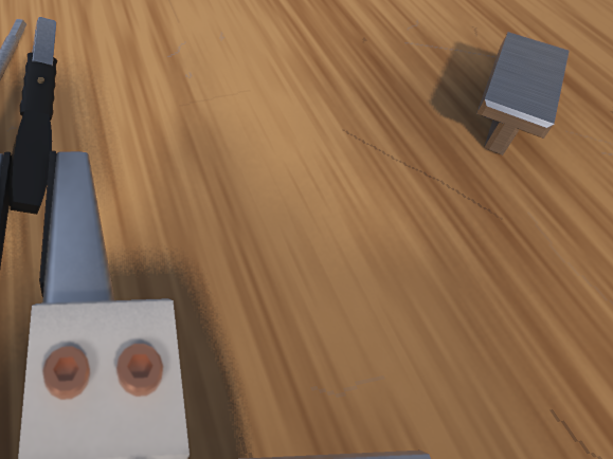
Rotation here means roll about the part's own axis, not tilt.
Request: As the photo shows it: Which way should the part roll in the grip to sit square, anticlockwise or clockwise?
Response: Anticlockwise
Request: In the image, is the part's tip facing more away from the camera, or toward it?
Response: Away
